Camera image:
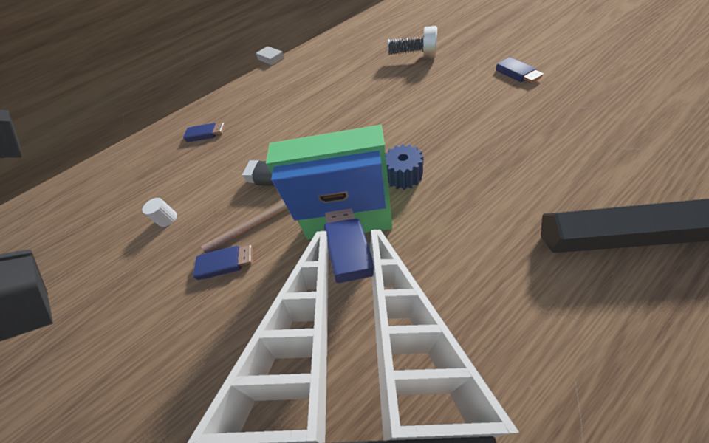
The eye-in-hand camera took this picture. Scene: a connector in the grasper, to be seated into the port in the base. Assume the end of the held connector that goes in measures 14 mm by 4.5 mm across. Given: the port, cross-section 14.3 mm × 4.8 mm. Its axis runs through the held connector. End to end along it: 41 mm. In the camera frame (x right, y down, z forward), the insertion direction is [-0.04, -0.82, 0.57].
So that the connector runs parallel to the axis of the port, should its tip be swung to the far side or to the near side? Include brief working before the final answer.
If it were straight, the connector would be seen about 52° from end-on
It's seen about 43° from end-on
Its rear end leans 52 - 43 = 9° to the near side, so its tip points to the far side
=> Near side

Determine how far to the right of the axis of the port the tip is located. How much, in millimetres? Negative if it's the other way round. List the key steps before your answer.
Tip at [338, 213], port at [333, 197]
Gap along the axis ≈ 12.3 mm
Pushed straight in, it lands at [338, 195]
Its miss has a component of 4.7 px right
Scale that way ≈ 1.81 px/mm
Offset = 4.7 / 1.81 = 2.6 mm
=> 2.6

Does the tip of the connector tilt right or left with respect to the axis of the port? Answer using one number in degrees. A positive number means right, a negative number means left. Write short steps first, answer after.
Tip at [338, 213]
30 mm back along its center line: [350, 256]
If it were straight, that would be at [339, 263]
The difference has a component of 10.8 px right
At about 2.16 px/mm, that's 10.8 / 2.16 = 5.0 mm
Its rear end leans asin(5.0 / 30) = 10° that way, so its tip points left
=> -10

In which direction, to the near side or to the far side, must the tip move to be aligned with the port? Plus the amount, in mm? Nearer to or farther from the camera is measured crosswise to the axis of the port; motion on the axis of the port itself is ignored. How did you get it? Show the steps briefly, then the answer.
Tip at [338, 213], port at [333, 197]
Gap along the axis ≈ 12.3 mm
Pushed straight in, it lands at [338, 195]
Its miss has a component of 1.7 px to the near side
Scale that way ≈ 1.2 px/mm
Offset = 1.7 / 1.2 = 1.4 mm
=> Far side, 1.4 mm

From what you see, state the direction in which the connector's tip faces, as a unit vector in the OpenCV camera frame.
[-0.22, -0.70, 0.68]

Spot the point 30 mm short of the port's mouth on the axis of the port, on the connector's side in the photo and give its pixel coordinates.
[333, 243]
